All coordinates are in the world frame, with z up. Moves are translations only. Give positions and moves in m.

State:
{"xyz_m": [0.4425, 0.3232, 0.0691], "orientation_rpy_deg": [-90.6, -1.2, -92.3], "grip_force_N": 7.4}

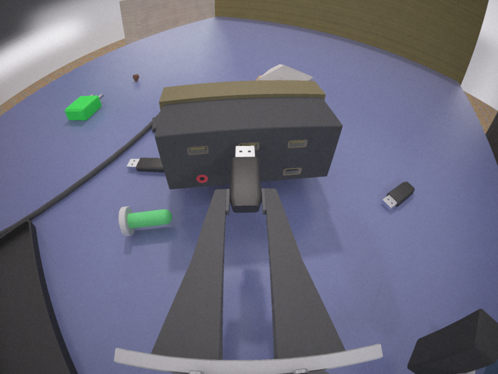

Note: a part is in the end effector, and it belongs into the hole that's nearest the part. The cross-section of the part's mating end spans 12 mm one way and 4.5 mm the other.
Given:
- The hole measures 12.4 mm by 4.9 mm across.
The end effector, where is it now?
[0.4425, 0.3232, 0.0691]
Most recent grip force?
7.4 N
